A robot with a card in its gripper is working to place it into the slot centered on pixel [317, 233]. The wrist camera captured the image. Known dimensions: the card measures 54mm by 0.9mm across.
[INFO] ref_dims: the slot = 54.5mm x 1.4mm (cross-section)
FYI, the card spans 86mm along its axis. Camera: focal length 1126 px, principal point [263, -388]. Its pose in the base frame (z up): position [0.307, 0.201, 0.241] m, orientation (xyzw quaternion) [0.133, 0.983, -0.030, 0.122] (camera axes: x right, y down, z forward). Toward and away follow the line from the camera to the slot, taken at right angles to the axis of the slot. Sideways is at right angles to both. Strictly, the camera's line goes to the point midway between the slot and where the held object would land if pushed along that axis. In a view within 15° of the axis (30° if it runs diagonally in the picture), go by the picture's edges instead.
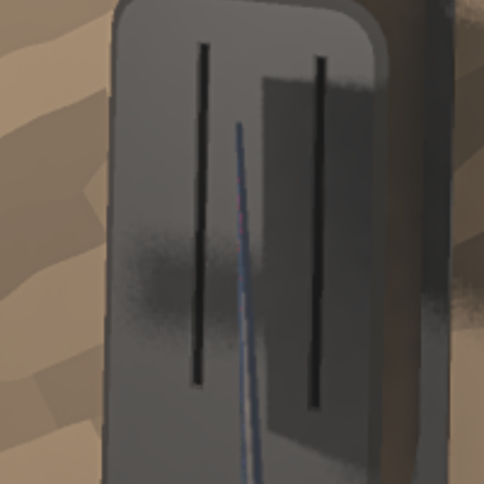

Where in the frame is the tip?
[241, 310]

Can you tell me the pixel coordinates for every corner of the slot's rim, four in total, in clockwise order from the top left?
[316, 63], [324, 64], [318, 404], [309, 402]

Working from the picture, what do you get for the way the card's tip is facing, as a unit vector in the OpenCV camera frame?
[-0.04, 0.03, 1.00]

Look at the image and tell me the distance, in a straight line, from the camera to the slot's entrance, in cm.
20.2 cm

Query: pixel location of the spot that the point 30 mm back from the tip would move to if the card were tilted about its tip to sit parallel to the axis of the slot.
[174, 456]

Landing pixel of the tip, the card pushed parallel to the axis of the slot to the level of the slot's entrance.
[270, 249]

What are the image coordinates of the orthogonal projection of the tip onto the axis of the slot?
[293, 293]

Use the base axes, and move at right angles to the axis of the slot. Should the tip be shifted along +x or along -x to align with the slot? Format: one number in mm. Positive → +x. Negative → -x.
-8.3

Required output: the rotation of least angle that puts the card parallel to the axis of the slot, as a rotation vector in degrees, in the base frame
[4, 16, 0]

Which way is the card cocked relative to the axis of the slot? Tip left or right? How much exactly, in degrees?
Left, 16°

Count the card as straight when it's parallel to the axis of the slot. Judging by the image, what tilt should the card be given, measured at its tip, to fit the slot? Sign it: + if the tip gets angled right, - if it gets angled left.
16°

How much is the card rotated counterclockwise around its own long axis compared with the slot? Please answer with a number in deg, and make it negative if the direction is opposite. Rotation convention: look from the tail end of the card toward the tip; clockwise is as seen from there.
+2

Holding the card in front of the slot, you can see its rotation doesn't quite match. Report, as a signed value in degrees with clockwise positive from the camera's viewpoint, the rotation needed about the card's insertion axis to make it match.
+2 degrees

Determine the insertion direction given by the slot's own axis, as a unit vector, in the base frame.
[0.00, 0.00, -1.00]

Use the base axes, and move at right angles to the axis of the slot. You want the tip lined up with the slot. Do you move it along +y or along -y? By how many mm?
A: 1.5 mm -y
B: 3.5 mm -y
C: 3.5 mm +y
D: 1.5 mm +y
A

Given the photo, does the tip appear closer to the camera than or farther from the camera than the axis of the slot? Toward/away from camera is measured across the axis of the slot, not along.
Farther
